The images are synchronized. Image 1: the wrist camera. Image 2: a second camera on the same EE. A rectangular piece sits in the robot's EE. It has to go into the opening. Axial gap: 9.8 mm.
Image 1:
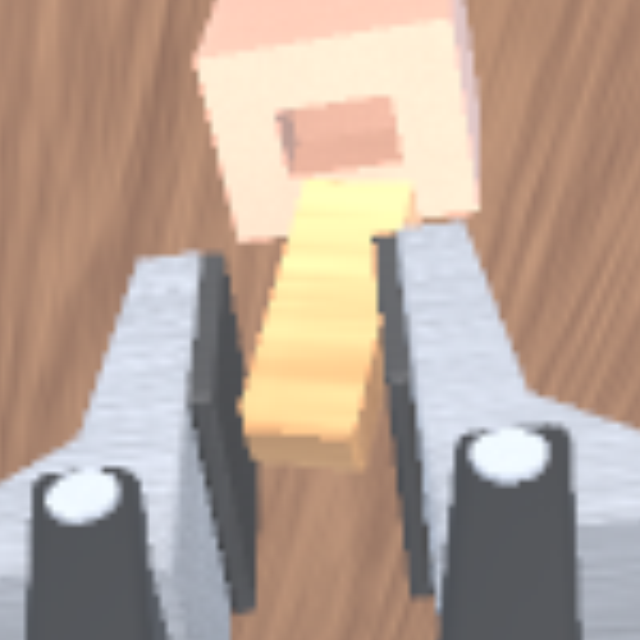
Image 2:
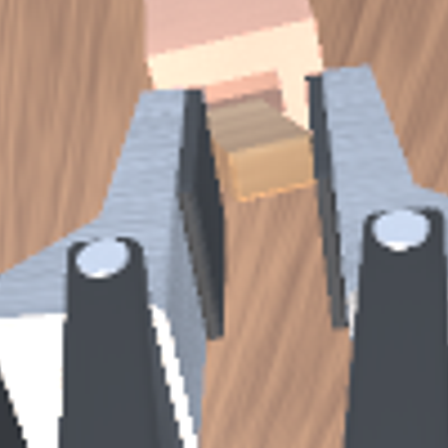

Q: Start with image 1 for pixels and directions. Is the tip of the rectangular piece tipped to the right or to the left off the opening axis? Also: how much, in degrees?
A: 5° right

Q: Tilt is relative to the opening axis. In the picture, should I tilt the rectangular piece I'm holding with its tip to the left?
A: Yes

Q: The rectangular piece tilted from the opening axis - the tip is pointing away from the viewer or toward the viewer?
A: Toward

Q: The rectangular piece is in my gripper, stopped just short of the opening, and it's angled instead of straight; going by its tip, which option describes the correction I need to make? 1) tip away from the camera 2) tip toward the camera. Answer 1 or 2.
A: 1

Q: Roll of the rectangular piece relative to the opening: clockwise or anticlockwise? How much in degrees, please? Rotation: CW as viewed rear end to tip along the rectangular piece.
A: 4° clockwise

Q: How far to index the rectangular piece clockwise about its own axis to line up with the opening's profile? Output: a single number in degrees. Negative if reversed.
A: -4

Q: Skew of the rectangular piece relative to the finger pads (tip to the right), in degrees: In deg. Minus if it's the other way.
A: 15

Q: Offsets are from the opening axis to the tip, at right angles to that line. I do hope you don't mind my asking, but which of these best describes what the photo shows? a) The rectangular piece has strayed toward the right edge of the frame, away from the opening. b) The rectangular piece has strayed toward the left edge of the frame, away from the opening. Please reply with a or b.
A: a
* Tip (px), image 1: (363, 198)
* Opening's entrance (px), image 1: (339, 136)
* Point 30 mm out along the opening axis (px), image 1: (311, 306)
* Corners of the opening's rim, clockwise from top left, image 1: (274, 111), (391, 94), (403, 161), (289, 177)
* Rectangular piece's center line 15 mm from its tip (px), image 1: (330, 329)
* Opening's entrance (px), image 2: (243, 99)
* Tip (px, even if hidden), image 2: (228, 126)
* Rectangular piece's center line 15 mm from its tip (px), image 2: (251, 147)
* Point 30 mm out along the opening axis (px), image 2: (266, 218)
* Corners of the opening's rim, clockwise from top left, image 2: (200, 86), (277, 69), (285, 111), (211, 128)
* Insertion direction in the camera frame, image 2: [-0.04, -0.54, 0.84]
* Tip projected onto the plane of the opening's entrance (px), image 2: (222, 92)
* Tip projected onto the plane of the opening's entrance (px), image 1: (370, 149)

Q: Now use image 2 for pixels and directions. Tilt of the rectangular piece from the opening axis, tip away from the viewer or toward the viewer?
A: Away

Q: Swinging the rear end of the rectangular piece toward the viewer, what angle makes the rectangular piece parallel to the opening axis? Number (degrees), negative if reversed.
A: -18
